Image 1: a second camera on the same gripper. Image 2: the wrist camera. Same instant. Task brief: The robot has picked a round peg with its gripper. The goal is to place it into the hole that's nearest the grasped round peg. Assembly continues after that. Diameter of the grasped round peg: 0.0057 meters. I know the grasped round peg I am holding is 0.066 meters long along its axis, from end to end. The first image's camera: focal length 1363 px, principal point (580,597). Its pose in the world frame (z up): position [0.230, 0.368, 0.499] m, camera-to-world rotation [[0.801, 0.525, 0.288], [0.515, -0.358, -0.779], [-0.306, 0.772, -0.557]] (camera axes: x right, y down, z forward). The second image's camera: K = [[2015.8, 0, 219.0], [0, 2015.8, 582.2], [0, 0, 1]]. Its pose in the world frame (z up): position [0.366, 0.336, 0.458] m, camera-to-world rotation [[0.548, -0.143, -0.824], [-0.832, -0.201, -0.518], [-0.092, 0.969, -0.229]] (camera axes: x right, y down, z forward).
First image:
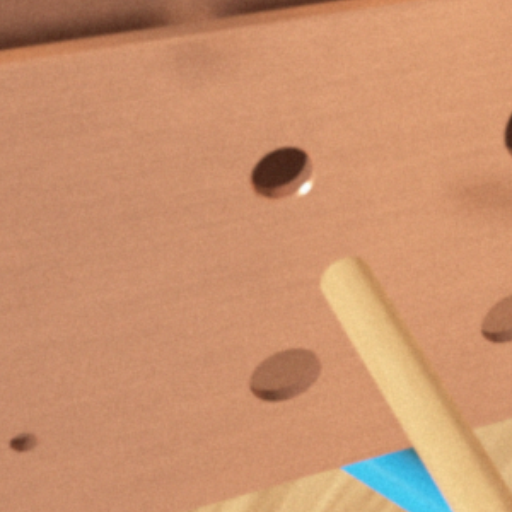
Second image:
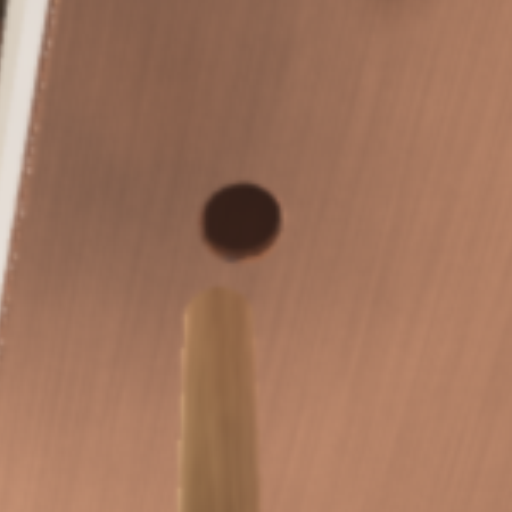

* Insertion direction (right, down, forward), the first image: [-0.45, -0.79, 0.41]
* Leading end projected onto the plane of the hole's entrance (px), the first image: (276,152)
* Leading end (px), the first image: (346,278)

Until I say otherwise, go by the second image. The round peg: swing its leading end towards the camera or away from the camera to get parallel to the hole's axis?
Towards

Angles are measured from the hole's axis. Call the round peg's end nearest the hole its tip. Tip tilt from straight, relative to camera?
2° away from the camera.
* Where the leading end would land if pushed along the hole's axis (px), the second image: (203,224)
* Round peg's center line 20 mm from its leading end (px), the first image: (425,407)
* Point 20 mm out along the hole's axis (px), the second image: (262,315)

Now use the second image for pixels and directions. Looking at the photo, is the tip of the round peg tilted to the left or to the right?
To the right.

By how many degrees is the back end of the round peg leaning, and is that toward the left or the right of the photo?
4°, toward the left.
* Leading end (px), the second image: (219,319)
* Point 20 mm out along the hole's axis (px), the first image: (350,298)
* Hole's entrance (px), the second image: (242,222)
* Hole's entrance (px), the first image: (283,175)

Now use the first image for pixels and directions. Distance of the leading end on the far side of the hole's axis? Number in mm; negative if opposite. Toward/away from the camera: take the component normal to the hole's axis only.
-3.5
